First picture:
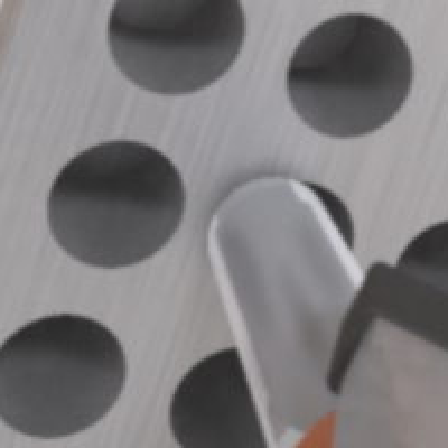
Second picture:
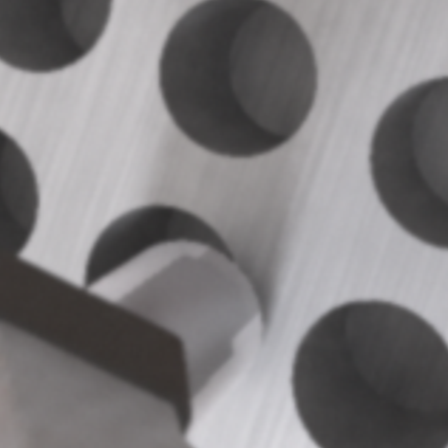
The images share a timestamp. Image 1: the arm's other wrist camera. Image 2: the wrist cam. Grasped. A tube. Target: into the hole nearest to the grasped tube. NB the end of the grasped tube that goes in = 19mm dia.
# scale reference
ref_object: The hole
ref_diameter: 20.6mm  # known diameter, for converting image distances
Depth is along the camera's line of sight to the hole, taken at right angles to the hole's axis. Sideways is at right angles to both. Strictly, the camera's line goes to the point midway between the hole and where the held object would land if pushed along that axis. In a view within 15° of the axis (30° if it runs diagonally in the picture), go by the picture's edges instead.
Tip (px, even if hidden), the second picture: (187, 318)
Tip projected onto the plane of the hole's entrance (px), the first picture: (265, 228)
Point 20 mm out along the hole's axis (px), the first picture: (318, 302)
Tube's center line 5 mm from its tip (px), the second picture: (177, 327)
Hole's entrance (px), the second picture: (161, 288)

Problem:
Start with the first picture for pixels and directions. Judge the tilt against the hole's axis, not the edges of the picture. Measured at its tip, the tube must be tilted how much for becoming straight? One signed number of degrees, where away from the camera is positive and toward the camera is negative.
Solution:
-3°

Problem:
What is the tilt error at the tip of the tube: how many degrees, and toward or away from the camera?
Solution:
3° away from the camera
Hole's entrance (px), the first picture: (291, 242)
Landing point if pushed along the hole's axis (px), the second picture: (192, 315)
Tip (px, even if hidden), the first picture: (268, 234)

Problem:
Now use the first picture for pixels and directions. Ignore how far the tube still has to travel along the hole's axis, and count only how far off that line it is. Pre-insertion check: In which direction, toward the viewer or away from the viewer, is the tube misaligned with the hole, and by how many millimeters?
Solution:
Toward the viewer, 4.2 mm

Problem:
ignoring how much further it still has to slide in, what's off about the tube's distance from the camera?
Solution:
it's too close
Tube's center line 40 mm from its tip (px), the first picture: (319, 352)
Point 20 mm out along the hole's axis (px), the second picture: (110, 314)

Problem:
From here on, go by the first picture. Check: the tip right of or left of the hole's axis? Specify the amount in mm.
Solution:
Left, 2.8 mm

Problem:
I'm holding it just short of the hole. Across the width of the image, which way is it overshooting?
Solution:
To the left.
